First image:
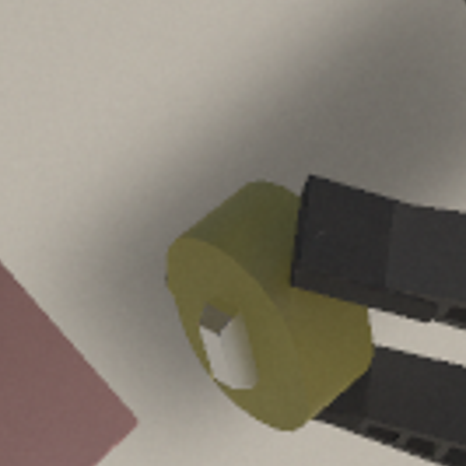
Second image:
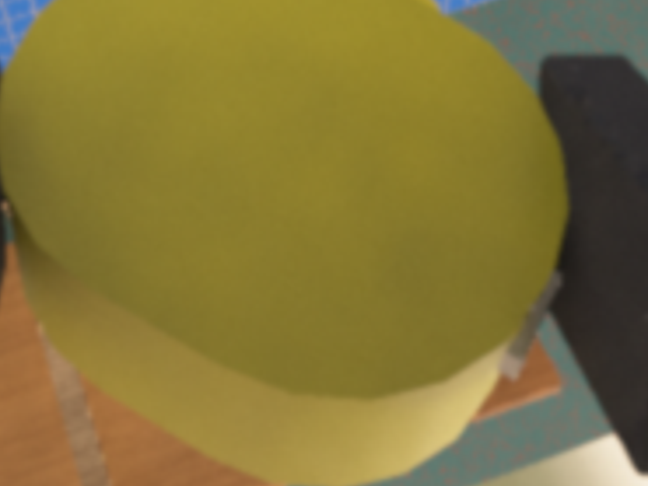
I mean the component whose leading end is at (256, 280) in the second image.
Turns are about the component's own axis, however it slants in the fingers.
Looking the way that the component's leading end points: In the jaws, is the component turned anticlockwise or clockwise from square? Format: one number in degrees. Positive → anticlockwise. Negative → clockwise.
-32
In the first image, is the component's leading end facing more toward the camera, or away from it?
toward
